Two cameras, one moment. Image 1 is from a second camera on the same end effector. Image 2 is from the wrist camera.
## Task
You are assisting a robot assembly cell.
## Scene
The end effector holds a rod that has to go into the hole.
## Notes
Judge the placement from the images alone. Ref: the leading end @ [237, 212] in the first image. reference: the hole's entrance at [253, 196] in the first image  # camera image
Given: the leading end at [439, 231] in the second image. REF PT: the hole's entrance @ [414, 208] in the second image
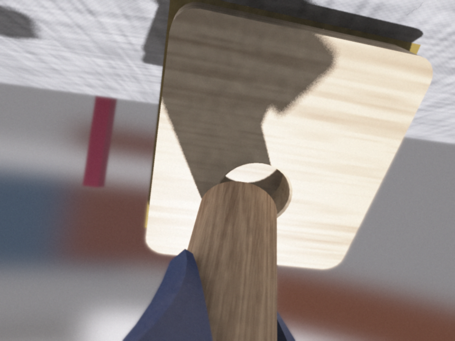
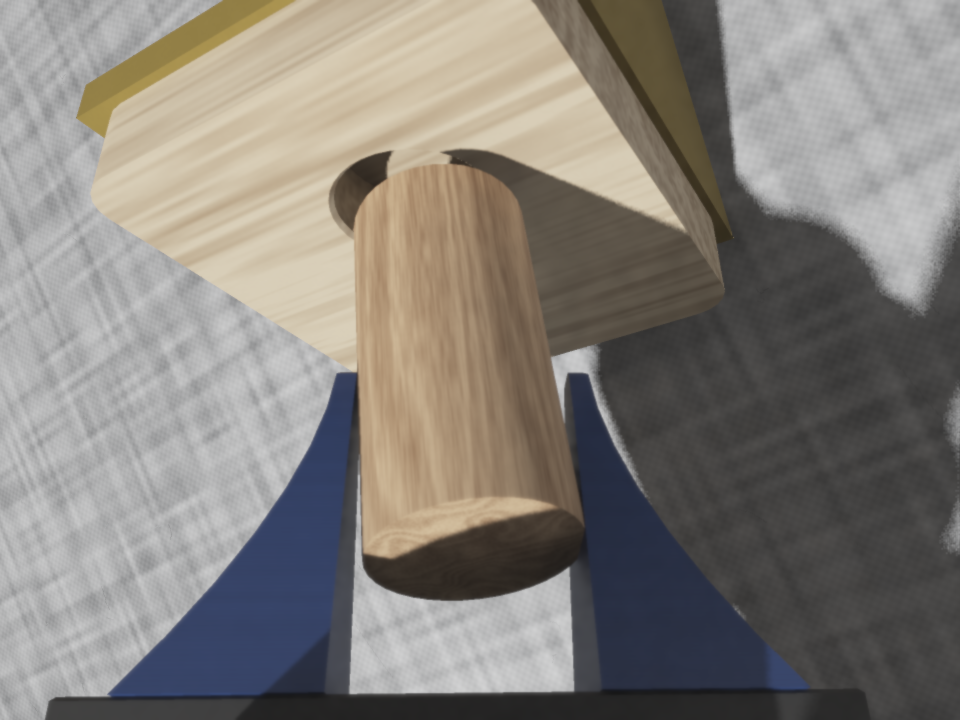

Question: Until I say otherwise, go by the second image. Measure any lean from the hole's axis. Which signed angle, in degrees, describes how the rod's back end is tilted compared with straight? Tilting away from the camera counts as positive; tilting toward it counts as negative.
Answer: -10°
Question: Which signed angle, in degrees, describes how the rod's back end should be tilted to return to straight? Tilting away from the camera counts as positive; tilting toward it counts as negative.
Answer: +10°
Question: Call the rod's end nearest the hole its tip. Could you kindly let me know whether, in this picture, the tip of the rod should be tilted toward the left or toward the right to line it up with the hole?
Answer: The tip should be tilted toward the right.
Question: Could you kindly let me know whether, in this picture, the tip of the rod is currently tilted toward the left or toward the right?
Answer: The tip is tilted toward the left.
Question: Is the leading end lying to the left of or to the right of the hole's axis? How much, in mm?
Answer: 4.4 mm right
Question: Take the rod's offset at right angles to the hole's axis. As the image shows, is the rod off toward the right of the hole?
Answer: Yes
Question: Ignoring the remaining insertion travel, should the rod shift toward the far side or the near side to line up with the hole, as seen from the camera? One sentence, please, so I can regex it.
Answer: It should shift toward the far side.
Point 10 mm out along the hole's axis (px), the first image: [257, 211]
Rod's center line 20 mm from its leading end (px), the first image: [232, 252]
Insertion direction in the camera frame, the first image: [-0.07, -0.51, 0.86]
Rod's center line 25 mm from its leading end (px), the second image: [451, 342]
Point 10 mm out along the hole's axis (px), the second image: [413, 252]
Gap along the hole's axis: 9.3 mm
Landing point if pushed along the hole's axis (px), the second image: [439, 188]
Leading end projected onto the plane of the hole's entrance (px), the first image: [235, 198]
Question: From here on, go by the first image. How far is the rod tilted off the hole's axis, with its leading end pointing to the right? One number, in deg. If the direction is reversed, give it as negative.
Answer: 11
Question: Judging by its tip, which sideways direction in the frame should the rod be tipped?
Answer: Left
